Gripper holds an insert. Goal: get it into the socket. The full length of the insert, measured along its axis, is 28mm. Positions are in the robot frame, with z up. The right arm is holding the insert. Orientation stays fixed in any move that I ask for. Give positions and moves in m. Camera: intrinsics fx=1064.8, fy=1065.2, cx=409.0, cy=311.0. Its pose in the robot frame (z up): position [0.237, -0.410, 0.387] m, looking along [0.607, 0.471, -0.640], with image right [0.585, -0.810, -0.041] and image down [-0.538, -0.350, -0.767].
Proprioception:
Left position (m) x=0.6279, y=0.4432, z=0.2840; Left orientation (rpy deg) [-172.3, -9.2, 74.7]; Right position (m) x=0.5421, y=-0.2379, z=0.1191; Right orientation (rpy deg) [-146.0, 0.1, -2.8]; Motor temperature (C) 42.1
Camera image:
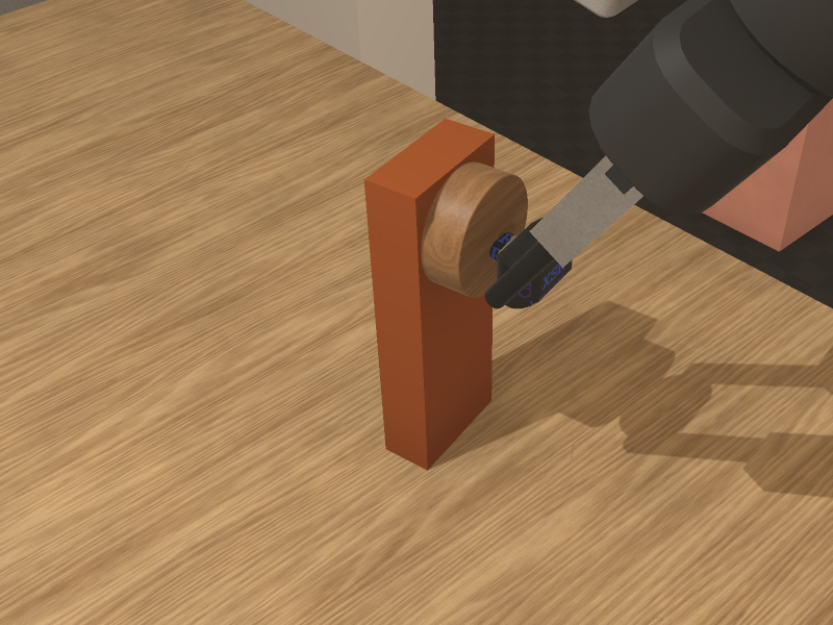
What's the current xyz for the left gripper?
x=0.6279, y=0.4432, z=0.2840
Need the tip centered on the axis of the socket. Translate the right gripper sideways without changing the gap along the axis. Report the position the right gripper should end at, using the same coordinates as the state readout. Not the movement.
x=0.5480, y=-0.2379, z=0.1199
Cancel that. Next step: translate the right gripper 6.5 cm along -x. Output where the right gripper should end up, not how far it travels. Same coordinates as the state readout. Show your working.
Now at x=0.5421, y=-0.2379, z=0.1191
Move by x=-0.0650, y=0.0000, z=0.0000
x: 0.5421 - 0.0650 = 0.4771
y: -0.2379 + 0.0000 = -0.2379
z: 0.1191 + 0.0000 = 0.1191
Answer: x=0.4771, y=-0.2379, z=0.1191
